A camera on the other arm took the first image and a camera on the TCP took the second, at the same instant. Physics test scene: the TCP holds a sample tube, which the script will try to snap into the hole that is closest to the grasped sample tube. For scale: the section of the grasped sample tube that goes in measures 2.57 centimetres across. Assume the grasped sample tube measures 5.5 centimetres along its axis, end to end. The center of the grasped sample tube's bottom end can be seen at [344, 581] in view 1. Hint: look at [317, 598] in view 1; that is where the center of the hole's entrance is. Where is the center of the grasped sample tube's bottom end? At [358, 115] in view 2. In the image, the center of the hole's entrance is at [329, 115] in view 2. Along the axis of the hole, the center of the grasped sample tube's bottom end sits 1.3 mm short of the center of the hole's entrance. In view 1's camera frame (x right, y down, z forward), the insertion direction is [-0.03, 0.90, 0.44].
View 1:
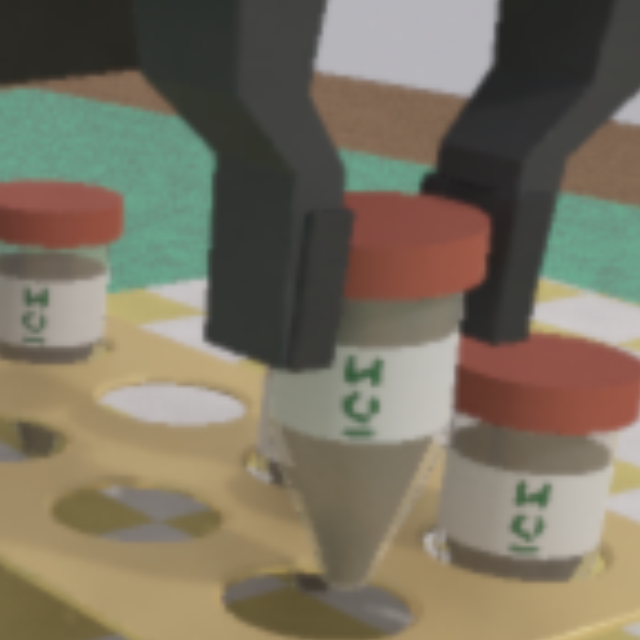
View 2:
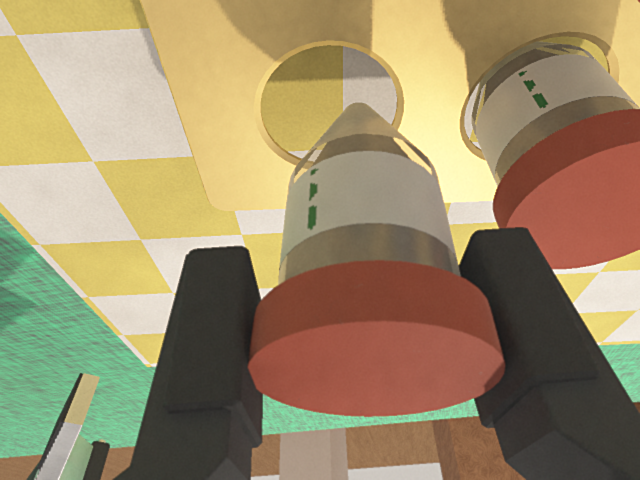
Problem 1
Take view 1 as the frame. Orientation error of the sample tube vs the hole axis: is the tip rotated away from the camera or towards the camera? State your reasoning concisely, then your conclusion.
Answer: If it were straight, the sample tube would be seen about 68° from end-on
It's seen about 66° from end-on
Its back end leans 68 - 66 = 2° towards the camera, so its tip points away from the camera
Final answer: away
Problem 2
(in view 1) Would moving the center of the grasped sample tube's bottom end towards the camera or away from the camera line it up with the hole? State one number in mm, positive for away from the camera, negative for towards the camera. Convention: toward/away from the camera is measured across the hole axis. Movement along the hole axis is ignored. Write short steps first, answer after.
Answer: View 1: tip at [344, 581], hole at [317, 598]
View 2: tip at [358, 115], hole at [329, 115]
Let g be the gap along the axis, d the offset away from view 1's camera, and s the offset to the right in view 1
s ≈ 3.8 mm
In view 1 it looks 3.0 mm out along the axis: 0.92 g + 0.39 d = 3.0
In view 2 it looks 0.6 mm out along the axis: 0.57 g - 0.54 d + 0.62 s = 0.6
Solving: g = 1.3 mm, d = 4.6 mm
Final answer: -4.6
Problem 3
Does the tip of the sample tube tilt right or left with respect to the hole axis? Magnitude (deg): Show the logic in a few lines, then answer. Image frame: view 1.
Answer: Tip at [344, 581]
50 mm back along its center line: [372, 255]
If it were straight, that would be at [385, 252]
The difference has a component of 13.3 px left
At about 7.25 px/mm, that's 13.3 / 7.25 = 1.8 mm
Its back end leans asin(1.8 / 50) = 2° that way, so its tip points right
Final answer: 2° right
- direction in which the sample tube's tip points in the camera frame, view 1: [0.01, 0.89, 0.47]
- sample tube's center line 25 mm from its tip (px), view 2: [362, 203]
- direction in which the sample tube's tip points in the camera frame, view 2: [0.02, -0.78, 0.63]
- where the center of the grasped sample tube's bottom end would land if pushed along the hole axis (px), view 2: [357, 112]
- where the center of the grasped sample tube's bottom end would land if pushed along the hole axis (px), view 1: [343, 589]
